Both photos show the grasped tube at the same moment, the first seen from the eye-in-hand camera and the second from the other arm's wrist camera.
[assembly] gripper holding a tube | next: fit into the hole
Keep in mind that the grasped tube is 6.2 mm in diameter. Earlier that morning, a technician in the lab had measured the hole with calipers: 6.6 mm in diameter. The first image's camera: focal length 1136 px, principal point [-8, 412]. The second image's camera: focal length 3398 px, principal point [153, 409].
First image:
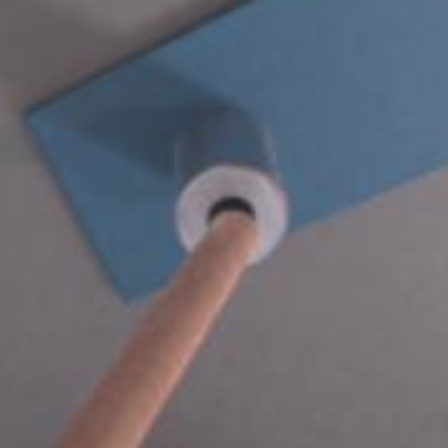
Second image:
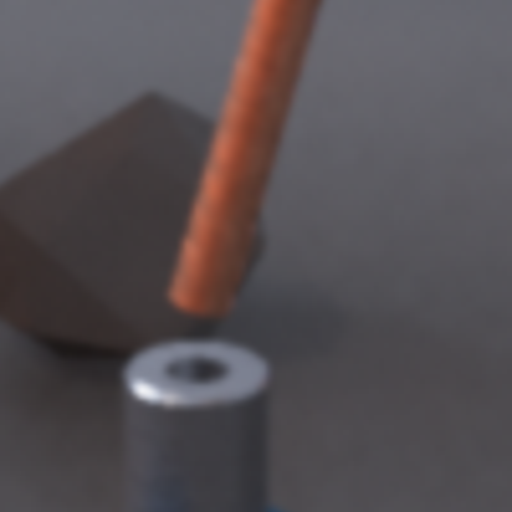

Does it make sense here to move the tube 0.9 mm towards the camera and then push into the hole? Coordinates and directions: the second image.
No. That move goes the wrong way. Swing the tube's rear end 15.0° left and 4.2° towards the camera, pivoting on its tip. Move the tube 0.9 mm away from the camera. Then slide it straight in.
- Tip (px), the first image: [234, 234]
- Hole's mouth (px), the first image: [231, 219]
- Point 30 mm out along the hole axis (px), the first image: [243, 317]
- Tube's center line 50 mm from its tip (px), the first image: [107, 428]
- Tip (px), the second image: [200, 303]
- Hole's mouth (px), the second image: [197, 370]
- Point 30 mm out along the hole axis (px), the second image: [199, 87]
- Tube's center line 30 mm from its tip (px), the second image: [283, 19]
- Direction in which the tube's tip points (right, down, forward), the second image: [-0.26, 0.90, 0.35]
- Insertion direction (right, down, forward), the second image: [0.00, 0.91, 0.42]
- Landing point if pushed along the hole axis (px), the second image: [199, 373]
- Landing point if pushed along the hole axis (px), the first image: [231, 213]

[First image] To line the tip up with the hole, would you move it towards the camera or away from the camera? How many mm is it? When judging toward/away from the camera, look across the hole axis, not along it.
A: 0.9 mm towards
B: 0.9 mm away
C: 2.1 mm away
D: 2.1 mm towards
B

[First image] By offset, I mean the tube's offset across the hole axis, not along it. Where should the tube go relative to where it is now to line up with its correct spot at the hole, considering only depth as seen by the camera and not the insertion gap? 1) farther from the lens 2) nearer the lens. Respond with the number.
1
